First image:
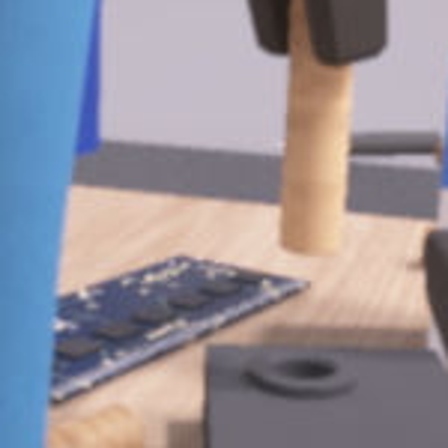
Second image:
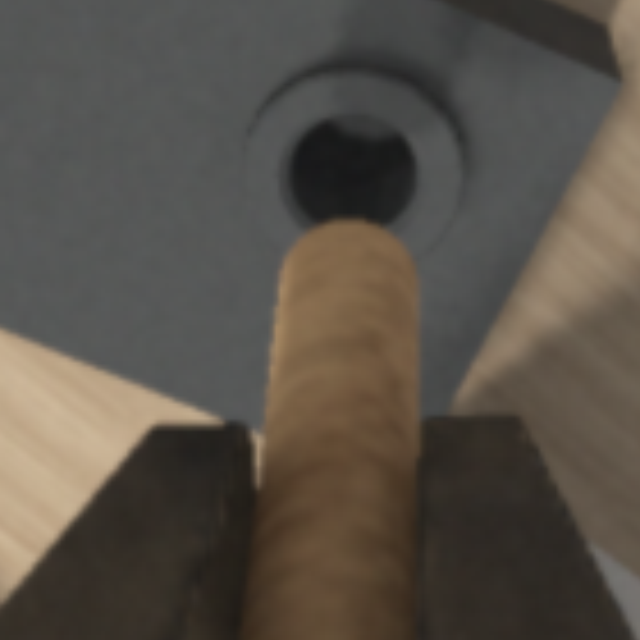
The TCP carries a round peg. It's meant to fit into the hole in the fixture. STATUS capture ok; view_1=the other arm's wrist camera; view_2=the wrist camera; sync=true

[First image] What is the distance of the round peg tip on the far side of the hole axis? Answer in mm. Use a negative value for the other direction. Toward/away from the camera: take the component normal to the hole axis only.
0.1

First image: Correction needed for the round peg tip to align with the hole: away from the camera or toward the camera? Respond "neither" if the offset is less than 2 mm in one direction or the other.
neither

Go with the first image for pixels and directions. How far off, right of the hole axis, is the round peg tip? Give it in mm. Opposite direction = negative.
0.0
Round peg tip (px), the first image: x=309, y=248
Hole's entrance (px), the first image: x=302, y=366
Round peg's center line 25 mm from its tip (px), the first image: x=318, y=98
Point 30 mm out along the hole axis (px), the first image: x=312, y=192
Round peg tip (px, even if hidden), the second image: x=349, y=281
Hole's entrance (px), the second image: x=353, y=178
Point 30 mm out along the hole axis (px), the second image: x=345, y=335
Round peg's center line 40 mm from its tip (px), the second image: x=335, y=557
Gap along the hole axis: 20.5 mm
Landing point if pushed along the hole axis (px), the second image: x=354, y=179
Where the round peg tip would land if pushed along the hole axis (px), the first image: x=302, y=365
